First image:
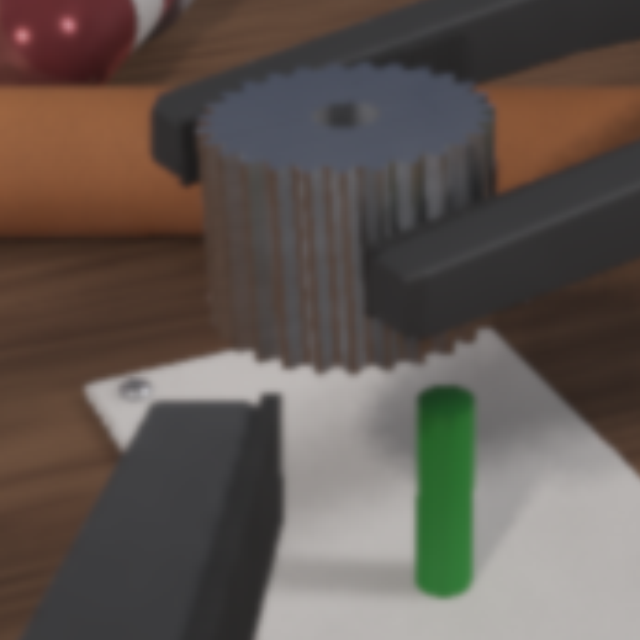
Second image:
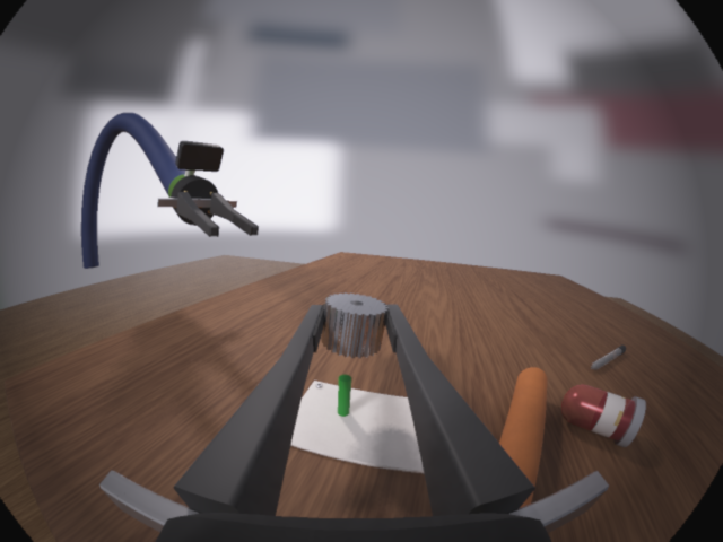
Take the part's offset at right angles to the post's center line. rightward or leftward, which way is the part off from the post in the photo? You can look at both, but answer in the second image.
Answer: rightward

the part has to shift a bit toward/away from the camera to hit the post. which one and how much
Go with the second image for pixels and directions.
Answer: toward, 11.4 mm

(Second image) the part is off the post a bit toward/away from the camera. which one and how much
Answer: away, 11.4 mm

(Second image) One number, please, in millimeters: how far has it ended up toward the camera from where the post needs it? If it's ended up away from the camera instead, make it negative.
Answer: -11.4 mm

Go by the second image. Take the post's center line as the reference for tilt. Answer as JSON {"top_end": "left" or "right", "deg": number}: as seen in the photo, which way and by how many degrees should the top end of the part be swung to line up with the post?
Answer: {"top_end": "left", "deg": 4}

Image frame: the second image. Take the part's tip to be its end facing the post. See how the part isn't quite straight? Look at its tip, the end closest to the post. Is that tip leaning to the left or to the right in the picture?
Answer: Left

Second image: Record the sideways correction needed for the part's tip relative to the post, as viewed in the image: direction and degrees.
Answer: Right, 4°
